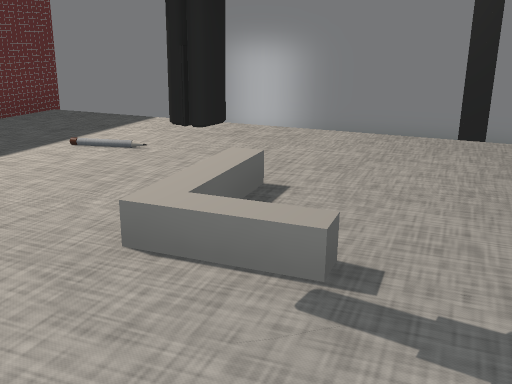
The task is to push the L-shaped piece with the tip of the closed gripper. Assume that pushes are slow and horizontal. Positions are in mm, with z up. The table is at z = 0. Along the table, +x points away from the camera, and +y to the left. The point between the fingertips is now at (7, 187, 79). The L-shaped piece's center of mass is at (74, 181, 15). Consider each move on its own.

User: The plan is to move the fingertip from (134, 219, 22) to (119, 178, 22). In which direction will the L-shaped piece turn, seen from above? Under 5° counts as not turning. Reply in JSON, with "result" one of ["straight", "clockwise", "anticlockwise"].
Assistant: {"result": "clockwise"}

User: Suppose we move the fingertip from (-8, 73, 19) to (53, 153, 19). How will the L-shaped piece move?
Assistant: It slides along with almost no turn.

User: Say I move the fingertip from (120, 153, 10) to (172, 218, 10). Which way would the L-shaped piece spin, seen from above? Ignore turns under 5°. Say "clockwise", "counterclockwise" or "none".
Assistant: counterclockwise
